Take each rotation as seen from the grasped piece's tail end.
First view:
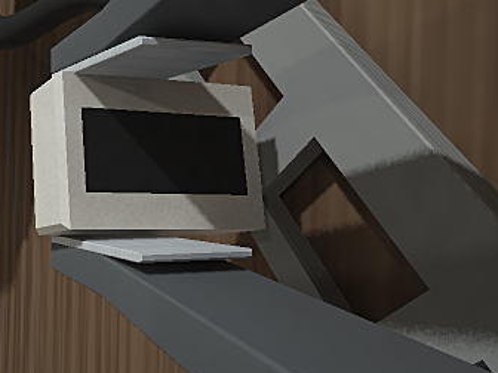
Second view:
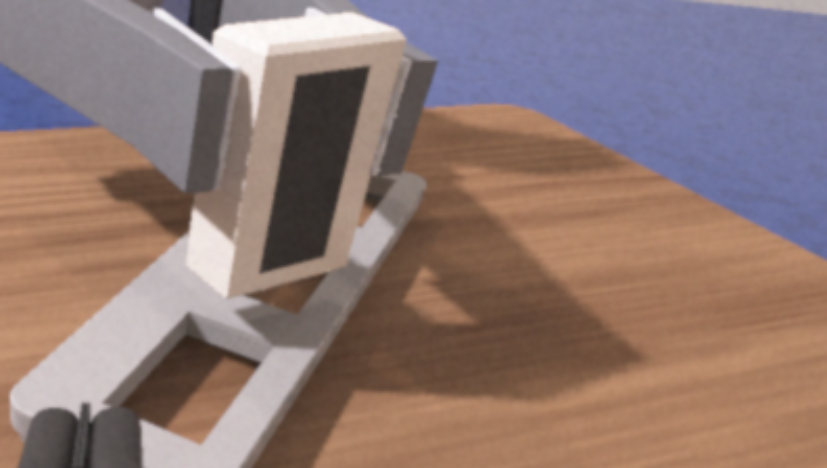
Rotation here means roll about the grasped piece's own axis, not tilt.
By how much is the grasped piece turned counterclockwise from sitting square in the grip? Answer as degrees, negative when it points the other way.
9

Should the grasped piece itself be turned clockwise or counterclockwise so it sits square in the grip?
Clockwise
